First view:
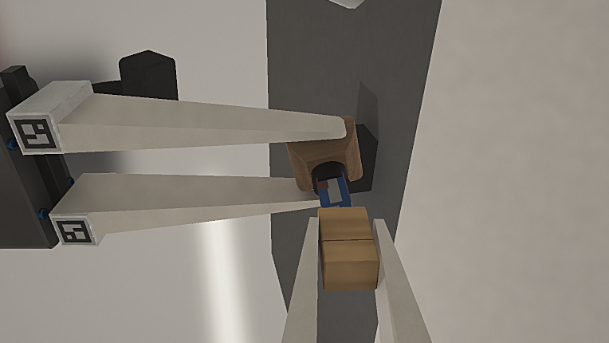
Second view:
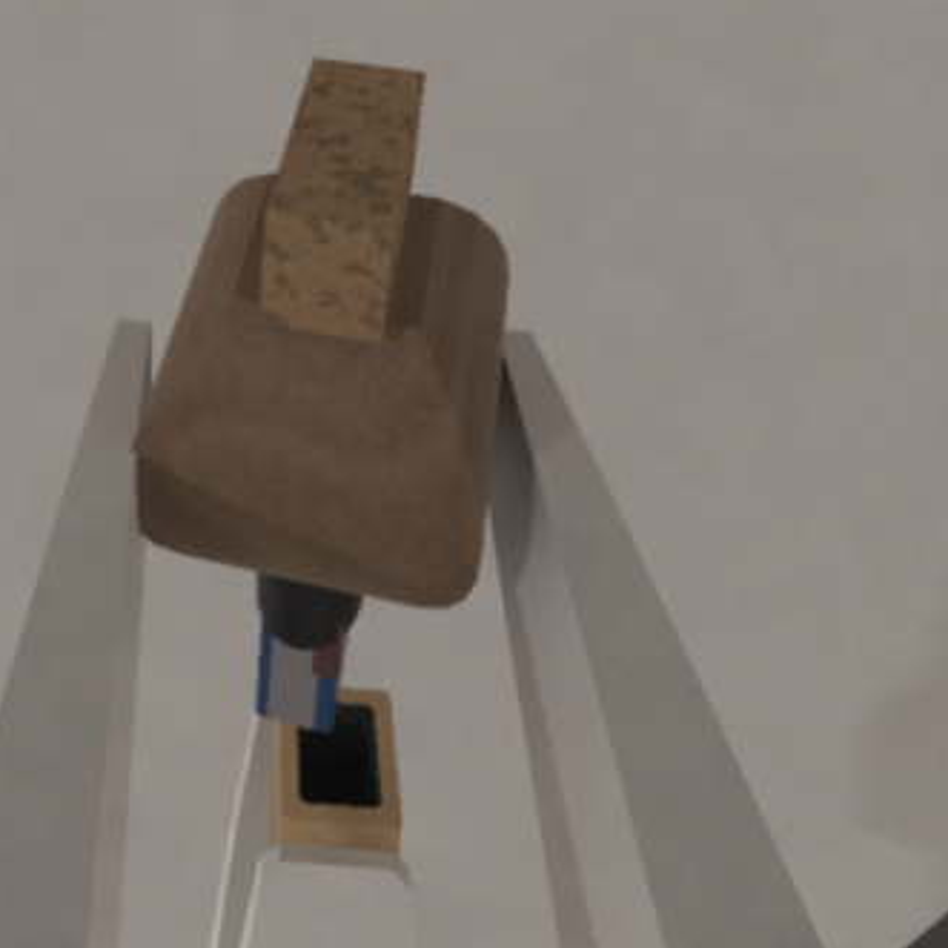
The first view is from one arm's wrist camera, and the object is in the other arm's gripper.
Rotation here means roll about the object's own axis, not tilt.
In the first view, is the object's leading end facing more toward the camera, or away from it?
toward
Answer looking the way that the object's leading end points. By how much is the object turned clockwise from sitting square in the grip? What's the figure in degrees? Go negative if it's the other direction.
+11.5
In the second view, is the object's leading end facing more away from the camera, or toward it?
away
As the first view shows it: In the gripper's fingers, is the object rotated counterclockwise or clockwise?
counterclockwise
